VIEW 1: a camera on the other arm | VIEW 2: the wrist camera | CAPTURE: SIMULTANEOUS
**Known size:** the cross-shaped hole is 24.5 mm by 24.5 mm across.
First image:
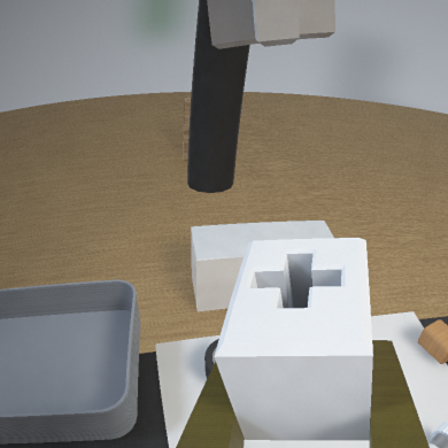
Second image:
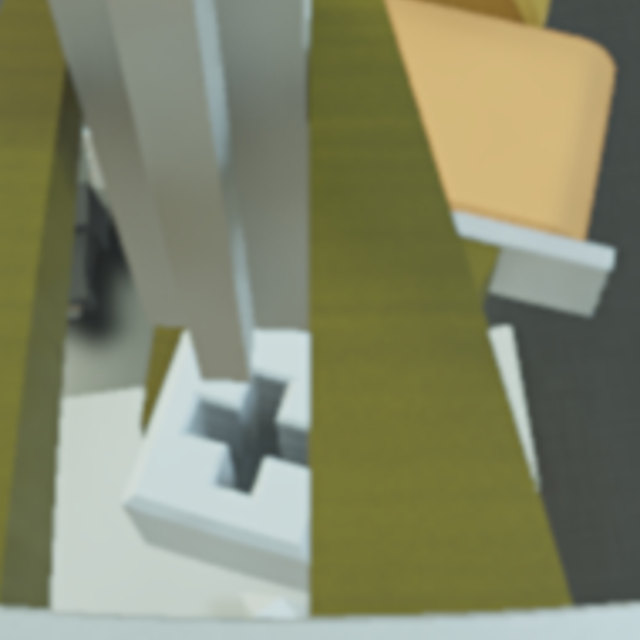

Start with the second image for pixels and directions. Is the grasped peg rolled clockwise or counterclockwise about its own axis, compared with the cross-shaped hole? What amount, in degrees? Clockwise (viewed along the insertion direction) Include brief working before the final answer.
Across its tip, its midline runs from (160, 306) to (305, 313)
Matched to the cross-shaped hole, that would run from (164, 290) to (302, 329)
So it's rolled about 14° counterclockwise
Final answer: counterclockwise, 14°
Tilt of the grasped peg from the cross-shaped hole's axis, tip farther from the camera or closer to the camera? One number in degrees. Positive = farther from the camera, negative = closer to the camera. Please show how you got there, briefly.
Tip at (232, 309)
50 mm back along its center line: (204, 139)
If it were straight, that would be at (206, 139)
The difference has a component of 0.5 px farther from the camera
At about 7.52 px/mm, that's 0.5 / 7.52 = 0.1 mm
Its back end leans asin(0.1 / 50) = 0° that way
Final answer: 0
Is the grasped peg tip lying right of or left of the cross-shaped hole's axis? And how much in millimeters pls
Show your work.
Tip at (232, 309), cross-shaped hole at (252, 432)
Gap along the axis ≈ 61.1 mm
Pushed straight in, it lands at (252, 431)
Its miss has a component of 0.2 px right
Scale that way ≈ 5.22 px/mm
Offset = 0.2 / 5.22 = 0.0 mm
Final answer: 0.0 mm
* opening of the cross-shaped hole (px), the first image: (295, 275)
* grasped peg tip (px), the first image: (273, 40)
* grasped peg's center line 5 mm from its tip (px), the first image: (271, 17)
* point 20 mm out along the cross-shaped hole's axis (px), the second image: (246, 399)
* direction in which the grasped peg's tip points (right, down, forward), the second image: [0.01, 0.60, 0.80]
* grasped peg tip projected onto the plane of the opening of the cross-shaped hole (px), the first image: (295, 276)
